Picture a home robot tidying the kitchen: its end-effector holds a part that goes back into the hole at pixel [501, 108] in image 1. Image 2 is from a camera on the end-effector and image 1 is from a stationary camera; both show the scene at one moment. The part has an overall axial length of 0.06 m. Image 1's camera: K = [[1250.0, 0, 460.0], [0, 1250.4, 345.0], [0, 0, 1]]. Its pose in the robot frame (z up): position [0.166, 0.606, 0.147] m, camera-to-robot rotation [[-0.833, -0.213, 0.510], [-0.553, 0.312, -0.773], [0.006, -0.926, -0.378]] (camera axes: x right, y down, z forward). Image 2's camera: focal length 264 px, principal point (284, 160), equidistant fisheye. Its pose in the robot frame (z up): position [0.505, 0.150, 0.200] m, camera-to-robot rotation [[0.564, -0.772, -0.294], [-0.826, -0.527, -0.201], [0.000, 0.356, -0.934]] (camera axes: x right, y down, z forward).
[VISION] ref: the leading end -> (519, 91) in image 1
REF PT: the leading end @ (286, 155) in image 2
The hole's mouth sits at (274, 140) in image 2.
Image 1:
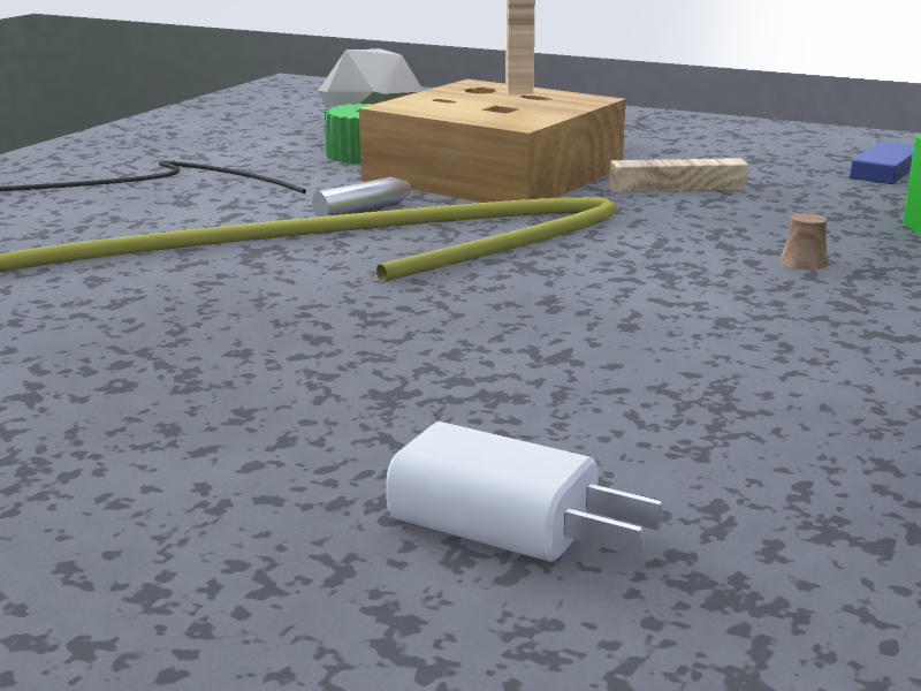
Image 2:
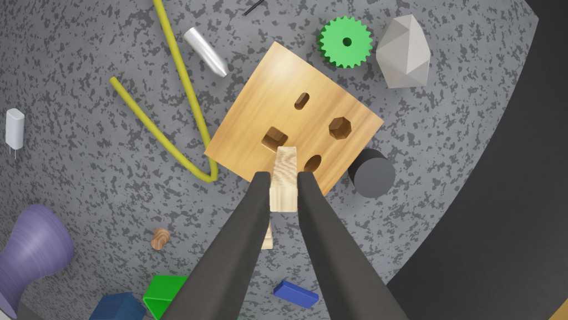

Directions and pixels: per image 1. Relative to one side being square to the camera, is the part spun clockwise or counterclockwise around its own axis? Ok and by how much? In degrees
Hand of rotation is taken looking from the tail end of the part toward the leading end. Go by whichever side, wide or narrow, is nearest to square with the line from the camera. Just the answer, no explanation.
3° counterclockwise
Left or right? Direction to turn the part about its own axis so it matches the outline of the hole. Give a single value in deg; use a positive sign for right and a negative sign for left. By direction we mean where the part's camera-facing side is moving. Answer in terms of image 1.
-34
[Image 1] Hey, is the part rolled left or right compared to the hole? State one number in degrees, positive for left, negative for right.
-34
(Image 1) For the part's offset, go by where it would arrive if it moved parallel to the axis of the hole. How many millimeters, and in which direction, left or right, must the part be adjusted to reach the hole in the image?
8.1 mm, left
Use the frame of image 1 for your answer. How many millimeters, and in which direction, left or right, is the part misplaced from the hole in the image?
8.1 mm, right
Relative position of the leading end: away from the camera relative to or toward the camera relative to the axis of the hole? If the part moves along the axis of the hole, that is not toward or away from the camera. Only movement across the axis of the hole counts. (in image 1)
Away
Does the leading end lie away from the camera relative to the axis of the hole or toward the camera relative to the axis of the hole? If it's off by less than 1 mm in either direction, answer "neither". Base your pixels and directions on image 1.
Away
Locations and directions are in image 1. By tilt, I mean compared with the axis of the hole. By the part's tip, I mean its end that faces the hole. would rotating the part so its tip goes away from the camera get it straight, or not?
no
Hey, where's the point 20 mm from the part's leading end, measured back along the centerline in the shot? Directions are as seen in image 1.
(520, 47)
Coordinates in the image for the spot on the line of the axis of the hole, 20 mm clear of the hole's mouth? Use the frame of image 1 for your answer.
(502, 64)
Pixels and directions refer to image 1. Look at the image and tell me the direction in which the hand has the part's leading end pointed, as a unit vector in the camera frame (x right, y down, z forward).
[0.01, 0.91, 0.41]
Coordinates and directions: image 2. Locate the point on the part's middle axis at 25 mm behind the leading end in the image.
(285, 170)
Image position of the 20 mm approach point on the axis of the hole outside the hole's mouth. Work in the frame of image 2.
(273, 149)
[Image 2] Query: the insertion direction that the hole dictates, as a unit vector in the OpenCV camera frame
[0.00, -0.36, 0.93]
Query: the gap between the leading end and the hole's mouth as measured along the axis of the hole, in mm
6.2
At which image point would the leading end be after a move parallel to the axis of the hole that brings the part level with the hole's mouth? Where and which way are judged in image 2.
(286, 152)
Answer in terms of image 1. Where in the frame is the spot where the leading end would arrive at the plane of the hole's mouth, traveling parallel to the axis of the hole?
(519, 105)
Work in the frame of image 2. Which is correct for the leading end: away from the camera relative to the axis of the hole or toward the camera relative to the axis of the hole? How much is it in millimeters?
8.2 mm away
